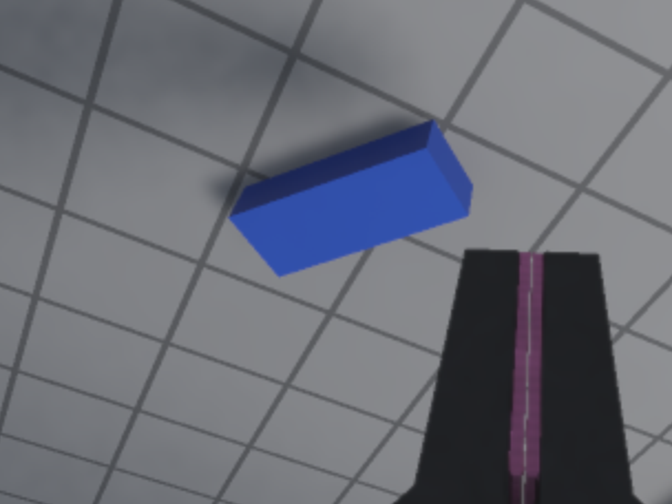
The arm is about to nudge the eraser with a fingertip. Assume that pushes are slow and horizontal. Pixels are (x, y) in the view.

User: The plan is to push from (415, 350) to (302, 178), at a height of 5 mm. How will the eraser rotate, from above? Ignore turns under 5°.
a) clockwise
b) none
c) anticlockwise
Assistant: a
